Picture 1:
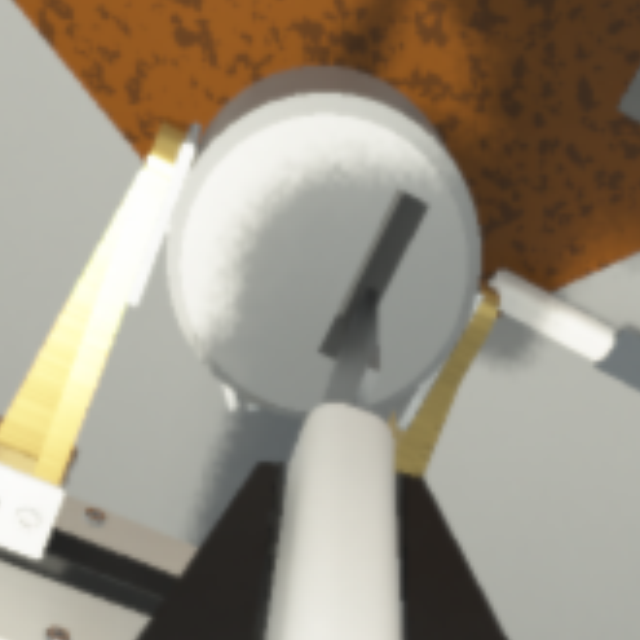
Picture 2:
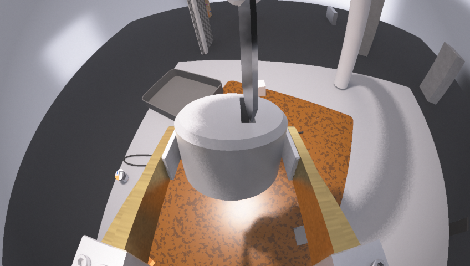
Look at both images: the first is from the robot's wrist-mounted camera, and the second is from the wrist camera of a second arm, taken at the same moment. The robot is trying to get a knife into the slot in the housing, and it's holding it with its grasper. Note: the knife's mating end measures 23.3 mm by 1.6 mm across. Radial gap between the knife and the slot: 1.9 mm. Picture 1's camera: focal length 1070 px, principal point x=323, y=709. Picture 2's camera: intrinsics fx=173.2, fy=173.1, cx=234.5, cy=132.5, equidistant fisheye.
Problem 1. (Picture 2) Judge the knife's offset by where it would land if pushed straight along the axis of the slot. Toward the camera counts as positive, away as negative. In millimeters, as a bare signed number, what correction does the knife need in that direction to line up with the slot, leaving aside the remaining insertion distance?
-10.0
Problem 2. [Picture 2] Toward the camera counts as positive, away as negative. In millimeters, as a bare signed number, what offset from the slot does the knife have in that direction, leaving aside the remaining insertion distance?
10.0
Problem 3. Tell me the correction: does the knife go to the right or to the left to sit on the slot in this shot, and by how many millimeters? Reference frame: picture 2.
To the left, 1.2 millimeters
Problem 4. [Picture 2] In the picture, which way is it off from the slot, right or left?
right
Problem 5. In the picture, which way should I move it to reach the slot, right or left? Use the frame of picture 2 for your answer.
left
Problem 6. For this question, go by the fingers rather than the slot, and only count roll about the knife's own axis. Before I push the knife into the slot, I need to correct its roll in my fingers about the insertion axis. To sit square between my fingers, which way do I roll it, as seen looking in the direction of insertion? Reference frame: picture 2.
Counterclockwise
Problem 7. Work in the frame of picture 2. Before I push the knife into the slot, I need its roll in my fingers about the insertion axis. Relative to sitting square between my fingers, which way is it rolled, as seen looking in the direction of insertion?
Clockwise
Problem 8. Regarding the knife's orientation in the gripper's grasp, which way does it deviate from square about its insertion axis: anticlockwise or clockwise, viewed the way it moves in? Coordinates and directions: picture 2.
Clockwise
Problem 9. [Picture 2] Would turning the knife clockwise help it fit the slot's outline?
Yes.
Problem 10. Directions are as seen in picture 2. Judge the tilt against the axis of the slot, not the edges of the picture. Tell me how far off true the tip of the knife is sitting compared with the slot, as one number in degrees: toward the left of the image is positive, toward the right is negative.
-3°
